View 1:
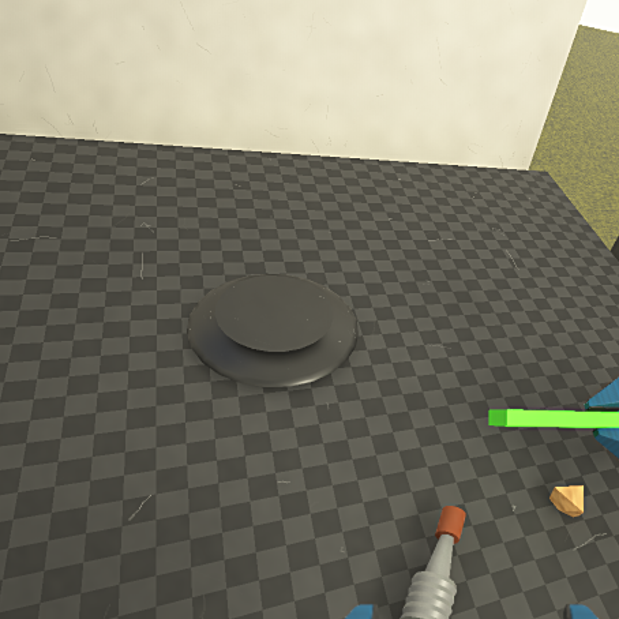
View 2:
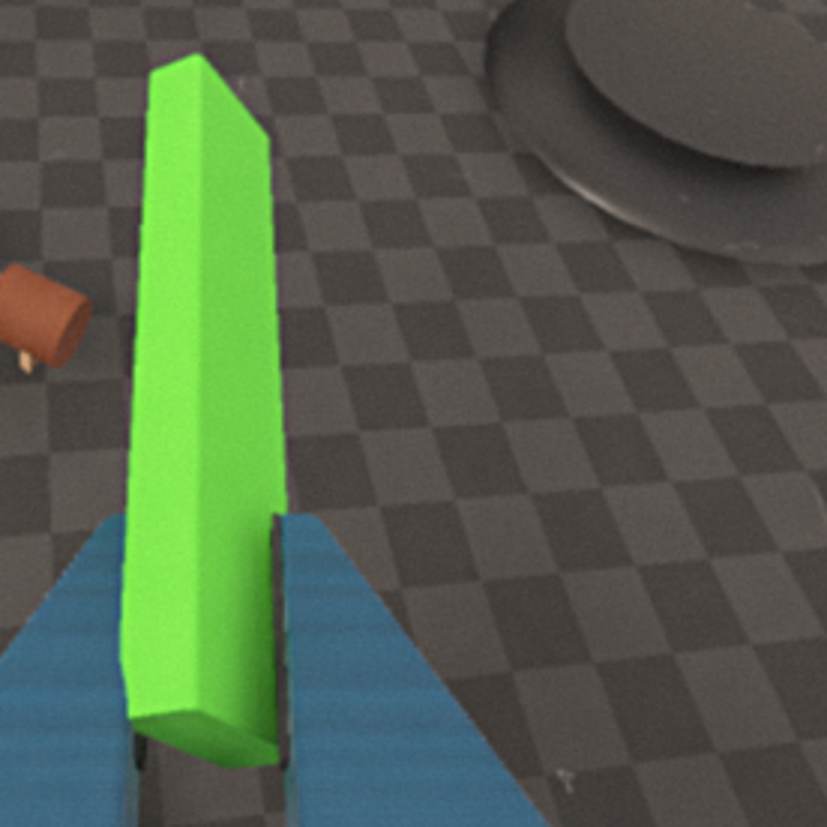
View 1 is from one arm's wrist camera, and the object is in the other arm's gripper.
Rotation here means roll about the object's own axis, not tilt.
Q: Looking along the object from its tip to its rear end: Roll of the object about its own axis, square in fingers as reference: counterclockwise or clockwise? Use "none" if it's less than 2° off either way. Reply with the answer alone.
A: Clockwise
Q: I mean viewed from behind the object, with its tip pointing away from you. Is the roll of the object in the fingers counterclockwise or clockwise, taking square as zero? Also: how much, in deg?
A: Counterclockwise, 29°
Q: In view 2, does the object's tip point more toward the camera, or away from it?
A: Away
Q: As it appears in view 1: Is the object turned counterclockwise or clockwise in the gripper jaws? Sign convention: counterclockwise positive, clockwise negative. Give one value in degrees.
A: -29
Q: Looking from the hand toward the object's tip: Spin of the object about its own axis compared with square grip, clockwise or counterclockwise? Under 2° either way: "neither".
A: Counterclockwise
